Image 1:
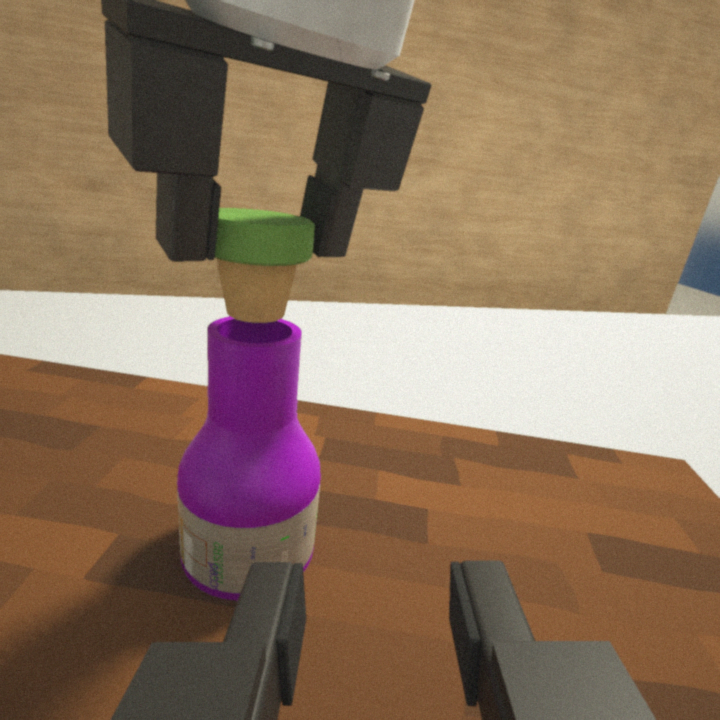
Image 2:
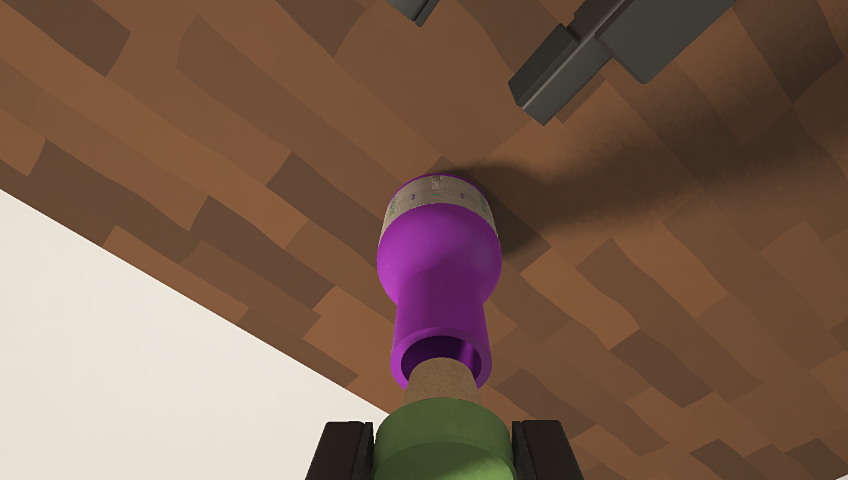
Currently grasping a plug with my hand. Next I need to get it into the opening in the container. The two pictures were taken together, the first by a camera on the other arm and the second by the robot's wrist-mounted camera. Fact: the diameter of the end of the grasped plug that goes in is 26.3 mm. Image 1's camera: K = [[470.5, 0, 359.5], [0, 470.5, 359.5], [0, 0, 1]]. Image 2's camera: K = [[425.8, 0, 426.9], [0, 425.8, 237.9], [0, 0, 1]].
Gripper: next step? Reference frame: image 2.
It's lined up and straight, so push it straight in.

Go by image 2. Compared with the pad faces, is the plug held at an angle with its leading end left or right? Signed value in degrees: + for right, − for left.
0.0
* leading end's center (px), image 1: [255, 313]
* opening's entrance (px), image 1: [255, 329]
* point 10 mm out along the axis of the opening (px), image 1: [256, 302]
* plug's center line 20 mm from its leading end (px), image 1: [257, 257]
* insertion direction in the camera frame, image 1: [-0.11, 0.91, 0.39]
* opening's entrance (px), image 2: [441, 366]
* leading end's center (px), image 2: [441, 380]
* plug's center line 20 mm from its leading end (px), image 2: [442, 437]
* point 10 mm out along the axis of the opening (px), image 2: [441, 390]
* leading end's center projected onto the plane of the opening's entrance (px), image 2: [441, 366]
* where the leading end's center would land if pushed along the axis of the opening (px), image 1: [255, 329]

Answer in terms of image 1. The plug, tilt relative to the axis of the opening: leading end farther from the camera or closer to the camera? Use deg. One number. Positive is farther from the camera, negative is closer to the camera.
0.1
